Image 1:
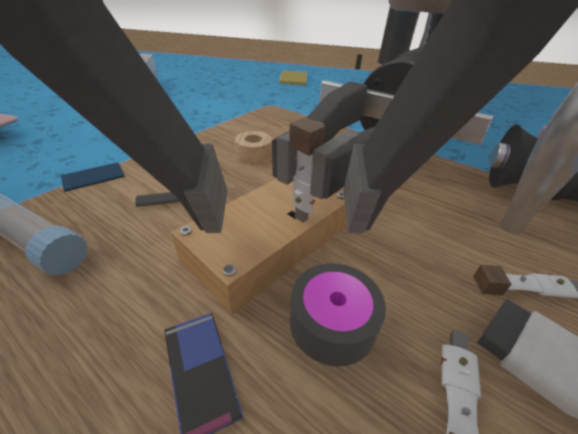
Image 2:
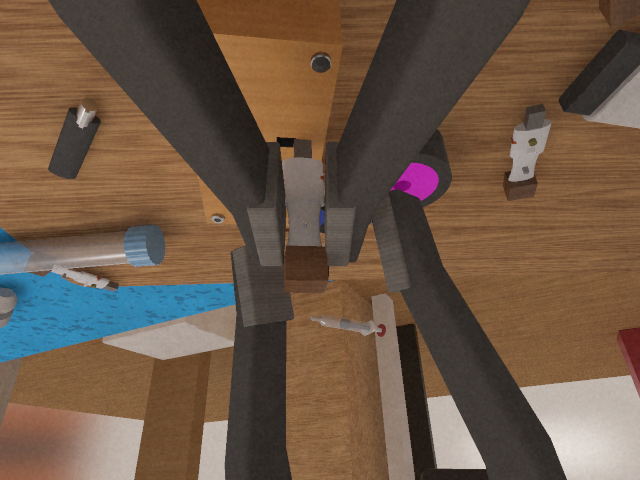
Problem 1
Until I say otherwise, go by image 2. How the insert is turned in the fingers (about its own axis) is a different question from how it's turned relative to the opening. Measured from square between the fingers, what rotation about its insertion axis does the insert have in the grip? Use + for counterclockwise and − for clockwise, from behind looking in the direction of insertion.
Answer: -7°
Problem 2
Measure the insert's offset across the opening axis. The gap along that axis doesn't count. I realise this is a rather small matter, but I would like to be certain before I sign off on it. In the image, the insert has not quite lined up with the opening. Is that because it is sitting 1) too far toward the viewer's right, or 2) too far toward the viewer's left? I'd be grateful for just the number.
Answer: 1
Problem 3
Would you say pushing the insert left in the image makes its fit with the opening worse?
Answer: No
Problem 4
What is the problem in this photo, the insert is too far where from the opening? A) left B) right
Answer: B
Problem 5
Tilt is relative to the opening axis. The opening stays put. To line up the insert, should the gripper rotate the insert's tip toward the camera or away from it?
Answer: Rotate the tip 2° away from the camera.
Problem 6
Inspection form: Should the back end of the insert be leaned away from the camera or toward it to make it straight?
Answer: The back end should be leaned 2° toward the camera.
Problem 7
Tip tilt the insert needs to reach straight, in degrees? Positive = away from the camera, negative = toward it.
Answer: +2°
